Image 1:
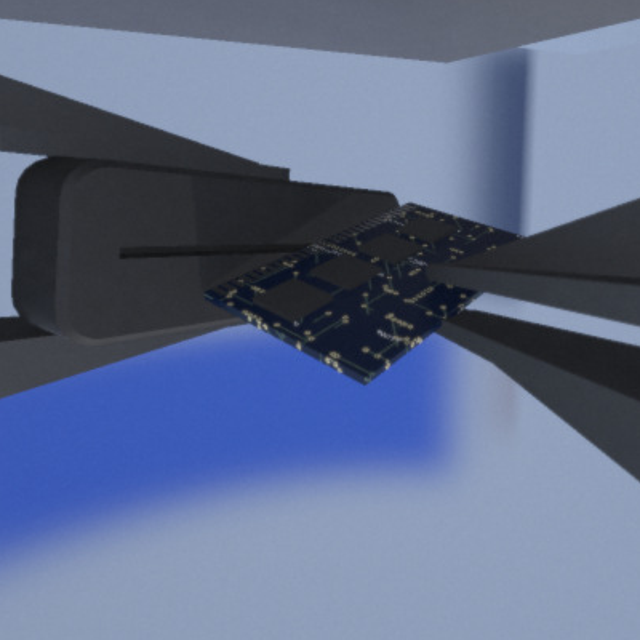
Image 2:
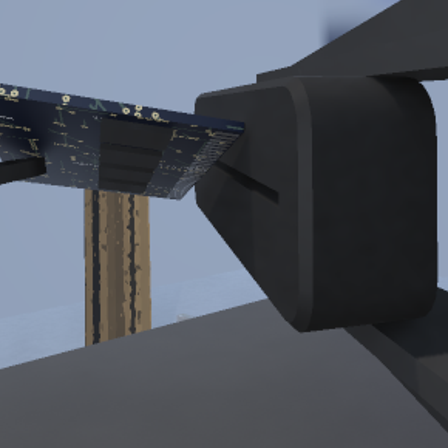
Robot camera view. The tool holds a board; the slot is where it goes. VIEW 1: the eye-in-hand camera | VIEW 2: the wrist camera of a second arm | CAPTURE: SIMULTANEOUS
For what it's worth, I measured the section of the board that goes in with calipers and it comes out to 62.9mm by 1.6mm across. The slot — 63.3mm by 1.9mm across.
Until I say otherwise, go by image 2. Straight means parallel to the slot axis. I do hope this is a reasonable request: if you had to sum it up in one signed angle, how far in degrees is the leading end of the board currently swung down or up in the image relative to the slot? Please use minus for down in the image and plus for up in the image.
-9.6°
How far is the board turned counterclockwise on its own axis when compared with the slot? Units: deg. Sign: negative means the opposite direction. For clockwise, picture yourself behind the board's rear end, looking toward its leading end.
18.6
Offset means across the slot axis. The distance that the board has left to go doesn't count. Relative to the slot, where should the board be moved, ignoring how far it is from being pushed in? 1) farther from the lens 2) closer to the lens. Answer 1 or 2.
2
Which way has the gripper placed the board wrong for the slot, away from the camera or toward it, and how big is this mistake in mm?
Away from the camera, 14 mm.
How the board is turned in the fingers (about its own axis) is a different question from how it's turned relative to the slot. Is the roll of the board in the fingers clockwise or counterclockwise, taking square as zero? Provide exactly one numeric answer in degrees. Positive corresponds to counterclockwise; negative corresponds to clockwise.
18.7
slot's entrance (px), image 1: (273, 248)
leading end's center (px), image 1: (326, 241)
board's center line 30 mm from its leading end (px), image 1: (434, 282)
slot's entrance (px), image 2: (227, 170)
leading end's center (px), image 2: (204, 171)
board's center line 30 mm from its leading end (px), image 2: (47, 150)
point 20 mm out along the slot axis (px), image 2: (110, 175)
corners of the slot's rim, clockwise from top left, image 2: (202, 151), (276, 191), (276, 207), (202, 159)
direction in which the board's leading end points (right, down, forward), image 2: [0.95, 0.16, 0.25]
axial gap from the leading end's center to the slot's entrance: 2 mm
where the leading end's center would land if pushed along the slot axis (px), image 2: (214, 171)
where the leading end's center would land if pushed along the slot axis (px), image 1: (319, 240)
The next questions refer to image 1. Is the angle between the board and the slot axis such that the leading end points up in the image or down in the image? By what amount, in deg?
up, 9.6°
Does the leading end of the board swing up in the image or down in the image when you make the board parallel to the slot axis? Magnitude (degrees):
down, 9.6°
